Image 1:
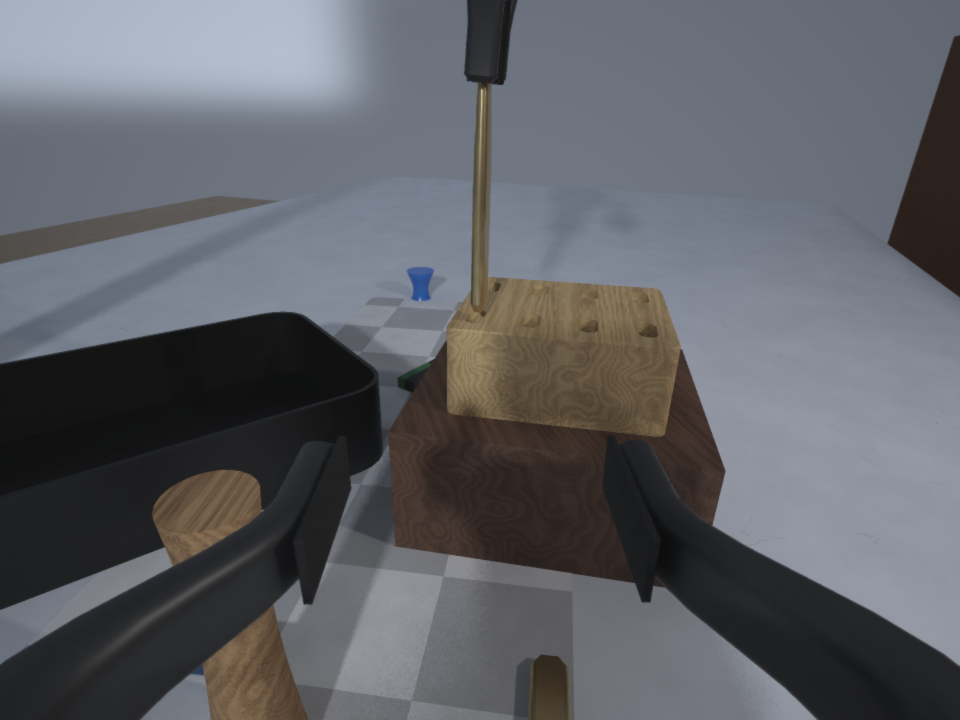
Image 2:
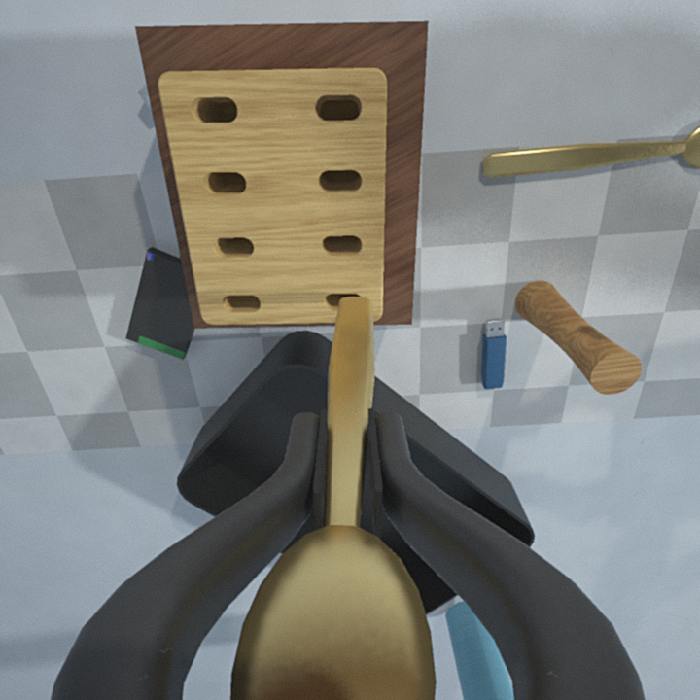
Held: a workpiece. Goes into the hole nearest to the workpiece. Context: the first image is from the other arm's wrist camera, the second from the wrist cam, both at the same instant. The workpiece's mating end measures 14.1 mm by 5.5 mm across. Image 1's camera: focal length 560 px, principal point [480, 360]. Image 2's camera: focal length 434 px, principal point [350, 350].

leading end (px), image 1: [478, 309]
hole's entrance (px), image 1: [475, 316]
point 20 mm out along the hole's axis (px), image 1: [476, 271]
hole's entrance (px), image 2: [343, 302]
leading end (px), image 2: [355, 300]
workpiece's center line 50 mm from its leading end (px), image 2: [352, 357]
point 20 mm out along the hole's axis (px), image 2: [342, 320]
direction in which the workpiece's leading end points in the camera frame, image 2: [0.03, -0.46, 0.89]
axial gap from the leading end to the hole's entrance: 5.1 mm
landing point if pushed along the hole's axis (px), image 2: [355, 296]
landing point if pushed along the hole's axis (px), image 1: [478, 320]
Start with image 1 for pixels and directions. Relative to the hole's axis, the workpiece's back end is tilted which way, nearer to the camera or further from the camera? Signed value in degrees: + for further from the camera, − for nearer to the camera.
+2
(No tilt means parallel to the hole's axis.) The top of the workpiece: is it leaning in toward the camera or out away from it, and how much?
Out away from the camera, 2 degrees
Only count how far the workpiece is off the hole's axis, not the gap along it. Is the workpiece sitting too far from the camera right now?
No
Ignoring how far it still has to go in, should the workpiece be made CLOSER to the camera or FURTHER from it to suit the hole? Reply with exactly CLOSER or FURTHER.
FURTHER
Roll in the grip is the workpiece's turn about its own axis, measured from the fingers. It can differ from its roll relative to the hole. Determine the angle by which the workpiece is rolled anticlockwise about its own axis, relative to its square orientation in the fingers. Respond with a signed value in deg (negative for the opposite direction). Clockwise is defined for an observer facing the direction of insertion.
0
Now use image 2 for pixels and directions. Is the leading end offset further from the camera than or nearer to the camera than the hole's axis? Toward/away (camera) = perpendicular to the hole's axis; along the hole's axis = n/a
nearer
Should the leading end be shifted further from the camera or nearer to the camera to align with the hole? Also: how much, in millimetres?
further, 2.4 mm
